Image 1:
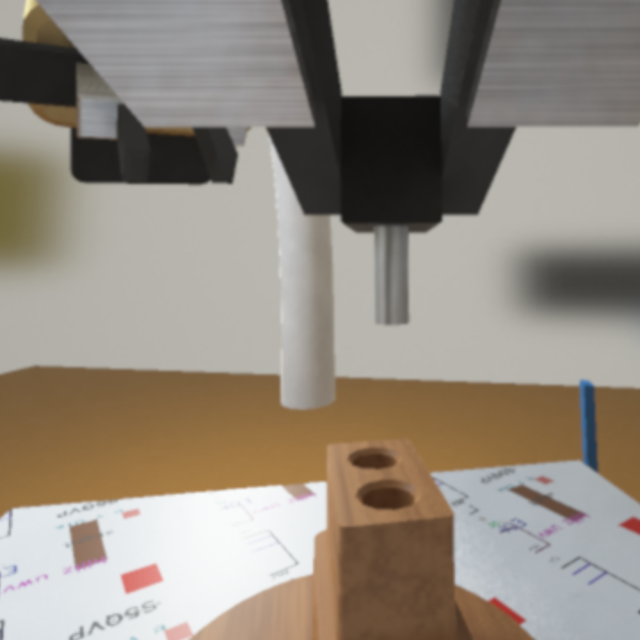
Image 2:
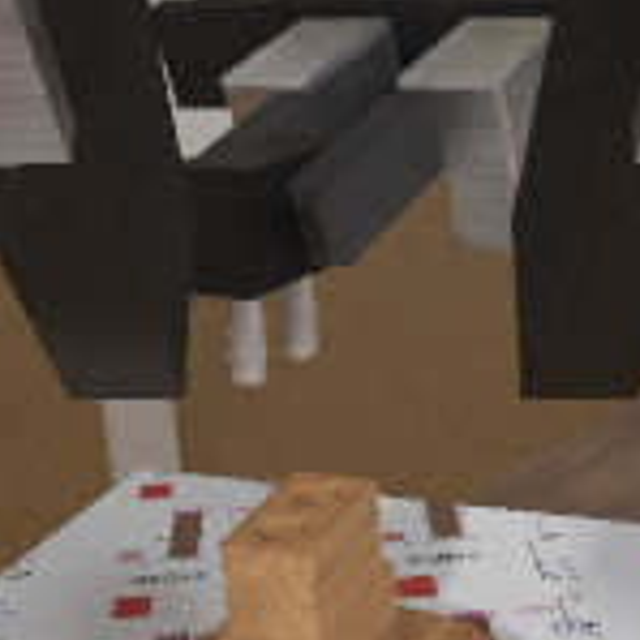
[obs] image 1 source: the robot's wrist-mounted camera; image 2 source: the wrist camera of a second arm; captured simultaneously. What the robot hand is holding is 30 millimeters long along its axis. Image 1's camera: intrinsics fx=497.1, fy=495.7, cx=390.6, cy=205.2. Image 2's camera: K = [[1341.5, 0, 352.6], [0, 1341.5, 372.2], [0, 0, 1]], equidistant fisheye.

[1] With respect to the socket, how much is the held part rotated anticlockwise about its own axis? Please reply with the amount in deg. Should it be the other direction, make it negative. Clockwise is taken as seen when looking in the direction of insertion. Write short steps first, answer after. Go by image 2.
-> Across its tip, its midline runs from (263, 363) to (289, 367)
Matched to the socket, that would run from (261, 364) to (291, 366)
So it's rolled about 10° clockwise
So: -10
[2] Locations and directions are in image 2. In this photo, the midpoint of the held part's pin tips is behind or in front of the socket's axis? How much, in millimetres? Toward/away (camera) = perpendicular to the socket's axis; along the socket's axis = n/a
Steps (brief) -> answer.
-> Image 2: tip at (276, 365), socket at (301, 510)
Image 1: tip at (391, 317), socket at (380, 474)
Let g be the gap along the axis, d the offset away from image 2's camera, and s the offset to the right in image 2
s ≈ -1.8 mm
In image 2 it looks 20.1 mm out along the axis: 0.91 g + 0.42 d = 20.1
In image 1 it looks 20.6 mm out along the axis: 0.92 g - 0.31 d - 0.22 s = 20.6
Solving: g = 22.0 mm, d = 0.2 mm
So: Behind, 0.2 mm
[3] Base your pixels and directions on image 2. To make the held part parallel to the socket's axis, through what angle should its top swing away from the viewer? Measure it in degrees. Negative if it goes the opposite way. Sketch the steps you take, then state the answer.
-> If it were straight, the held part would be seen about 71° from end-on
It's seen about 71° from end-on
Its top leans 71 - 71 = 0°
So: 0
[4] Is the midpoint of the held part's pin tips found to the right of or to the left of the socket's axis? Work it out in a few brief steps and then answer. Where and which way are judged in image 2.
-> Tip at (276, 365), socket at (301, 510)
Gap along the axis ≈ 22.0 mm
Pushed straight in, it lands at (288, 510)
Its miss has a component of 12.5 px to the left
Scale that way ≈ 6.96 px/mm
Offset = 12.5 / 6.96 = 1.8 mm
So: Left
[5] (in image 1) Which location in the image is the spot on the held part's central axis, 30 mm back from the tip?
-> (390, 121)
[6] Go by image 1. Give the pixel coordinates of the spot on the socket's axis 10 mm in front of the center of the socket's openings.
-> (380, 402)
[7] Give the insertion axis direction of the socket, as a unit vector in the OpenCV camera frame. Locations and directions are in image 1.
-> [0.00, 0.99, -0.10]
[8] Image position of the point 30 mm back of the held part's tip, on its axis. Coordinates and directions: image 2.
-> (259, 150)
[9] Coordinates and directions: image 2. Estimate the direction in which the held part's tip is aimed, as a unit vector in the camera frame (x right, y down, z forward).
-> [0.06, 0.94, 0.33]
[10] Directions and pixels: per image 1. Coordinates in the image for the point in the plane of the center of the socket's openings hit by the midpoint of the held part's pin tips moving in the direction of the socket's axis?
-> (392, 472)
